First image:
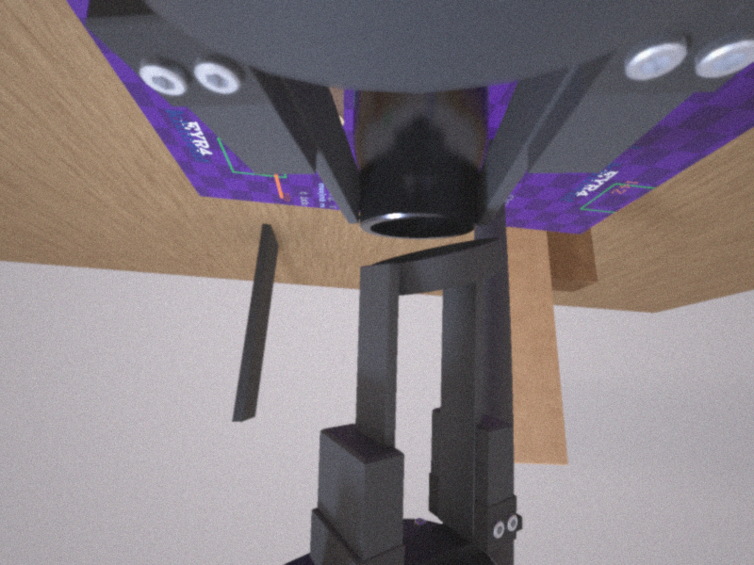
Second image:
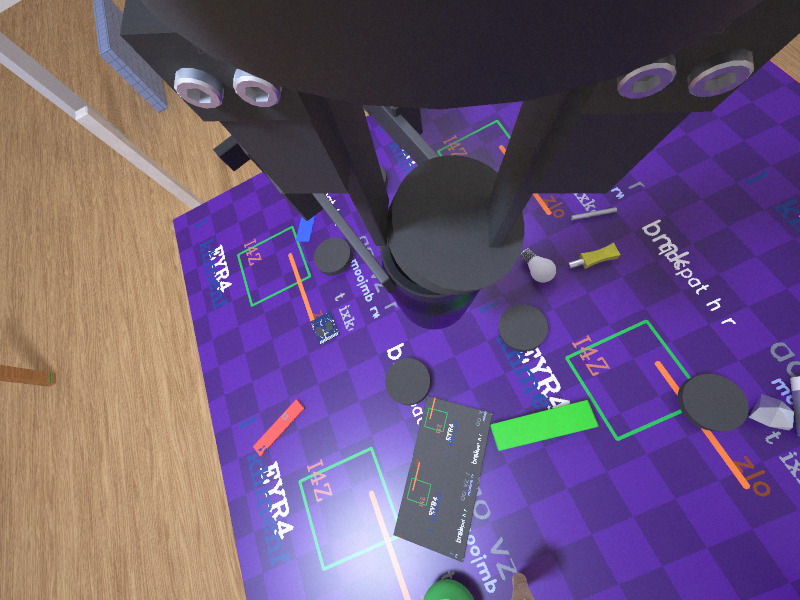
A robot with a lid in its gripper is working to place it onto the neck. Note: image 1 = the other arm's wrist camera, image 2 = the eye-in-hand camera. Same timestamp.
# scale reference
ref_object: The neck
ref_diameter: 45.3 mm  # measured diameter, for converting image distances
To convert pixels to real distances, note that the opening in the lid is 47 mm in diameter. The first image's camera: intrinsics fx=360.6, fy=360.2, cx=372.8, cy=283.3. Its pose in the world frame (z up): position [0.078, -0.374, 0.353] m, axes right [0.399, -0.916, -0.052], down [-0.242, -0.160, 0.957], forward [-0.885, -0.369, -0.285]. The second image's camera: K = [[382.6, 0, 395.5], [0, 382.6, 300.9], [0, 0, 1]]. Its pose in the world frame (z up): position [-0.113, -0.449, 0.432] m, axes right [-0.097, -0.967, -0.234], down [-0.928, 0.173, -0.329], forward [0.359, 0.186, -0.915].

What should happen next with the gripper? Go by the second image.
Tilt the lid's rear end 17 degrees to the left, pivoting on its leading end. Shift the lid 6 mm to the left and 3 mm toward the viewer. Then push it straight on.

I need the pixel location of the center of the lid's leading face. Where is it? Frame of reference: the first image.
(432, 251)

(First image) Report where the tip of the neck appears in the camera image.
(416, 229)

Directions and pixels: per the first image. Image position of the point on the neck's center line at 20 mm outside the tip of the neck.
(415, 280)

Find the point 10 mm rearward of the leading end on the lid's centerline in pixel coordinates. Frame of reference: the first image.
(437, 276)

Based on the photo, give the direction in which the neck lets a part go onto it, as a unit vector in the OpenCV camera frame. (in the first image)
[0.03, -1.00, 0.05]

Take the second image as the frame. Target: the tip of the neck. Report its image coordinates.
(433, 243)

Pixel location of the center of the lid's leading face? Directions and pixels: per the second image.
(450, 230)

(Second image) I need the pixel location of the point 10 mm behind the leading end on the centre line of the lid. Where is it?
(459, 222)

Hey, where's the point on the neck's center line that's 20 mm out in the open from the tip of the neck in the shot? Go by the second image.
(433, 227)

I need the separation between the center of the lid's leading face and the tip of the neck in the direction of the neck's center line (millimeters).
8

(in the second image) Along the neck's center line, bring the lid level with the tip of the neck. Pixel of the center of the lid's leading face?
(449, 237)

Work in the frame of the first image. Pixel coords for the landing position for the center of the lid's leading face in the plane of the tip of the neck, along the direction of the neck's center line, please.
(433, 230)

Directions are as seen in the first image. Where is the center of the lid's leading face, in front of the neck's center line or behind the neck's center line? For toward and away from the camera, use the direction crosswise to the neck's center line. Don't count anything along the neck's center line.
behind

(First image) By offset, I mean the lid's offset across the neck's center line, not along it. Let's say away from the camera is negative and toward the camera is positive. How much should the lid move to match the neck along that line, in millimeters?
+2 mm
